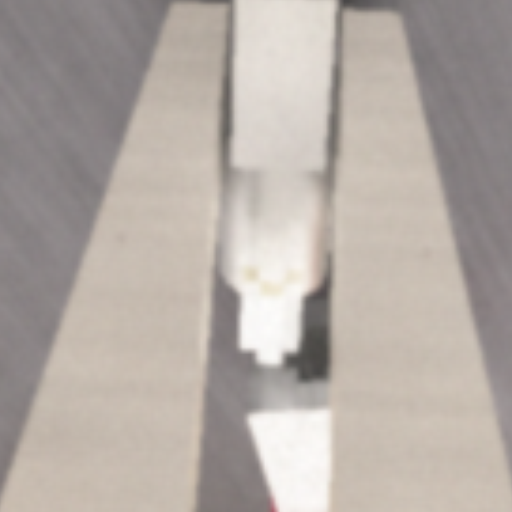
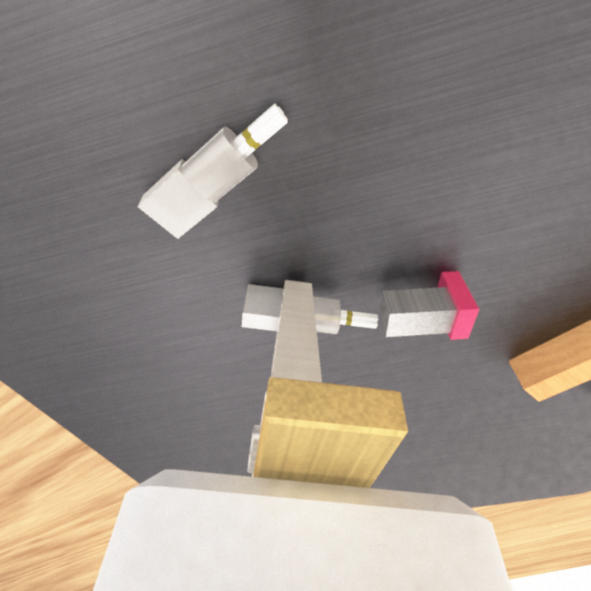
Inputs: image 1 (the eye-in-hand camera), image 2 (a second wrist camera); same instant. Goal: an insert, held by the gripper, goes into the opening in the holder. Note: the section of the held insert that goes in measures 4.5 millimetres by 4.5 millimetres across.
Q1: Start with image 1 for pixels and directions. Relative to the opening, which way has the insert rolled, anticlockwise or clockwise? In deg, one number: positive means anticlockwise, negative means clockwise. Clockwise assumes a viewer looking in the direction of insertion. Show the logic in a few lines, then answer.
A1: Across its tip, its midline runs from (241,339) to (297,342)
Matched to the opening, that would run from (241,339) to (297,342)
So it's rolled about 0°
So: 0
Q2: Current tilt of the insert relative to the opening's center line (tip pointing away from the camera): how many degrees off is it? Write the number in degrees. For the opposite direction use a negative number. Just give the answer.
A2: -1
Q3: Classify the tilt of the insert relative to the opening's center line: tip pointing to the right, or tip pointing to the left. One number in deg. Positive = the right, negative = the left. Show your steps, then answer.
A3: Tip at (269,341)
30 mm back along its center line: (282,71)
If it were straight, that would be at (199,96)
The difference has a component of 86.8 px to the right
At about 14.58 px/mm, that's 86.8 / 14.58 = 6.0 mm
Its back end leans asin(6.0 / 30) = 12° that way, so its tip points to the left
So: -12
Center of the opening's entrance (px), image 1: (313,354)
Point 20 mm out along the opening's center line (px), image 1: (274,203)
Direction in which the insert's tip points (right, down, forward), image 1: [-0.03, 0.74, 0.67]
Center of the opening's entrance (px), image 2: (384,313)
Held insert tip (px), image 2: (376,321)
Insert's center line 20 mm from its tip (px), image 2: (315,313)
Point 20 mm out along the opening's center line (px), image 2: (322,317)
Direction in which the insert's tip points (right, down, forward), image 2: [0.99, 0.13, 0.07]
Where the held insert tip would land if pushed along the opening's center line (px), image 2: (383,321)
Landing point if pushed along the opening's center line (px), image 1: (274,357)
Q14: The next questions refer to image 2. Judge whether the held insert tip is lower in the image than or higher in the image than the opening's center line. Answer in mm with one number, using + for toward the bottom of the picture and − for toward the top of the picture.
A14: 2.3
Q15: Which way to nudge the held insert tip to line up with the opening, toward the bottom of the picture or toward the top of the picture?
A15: Up
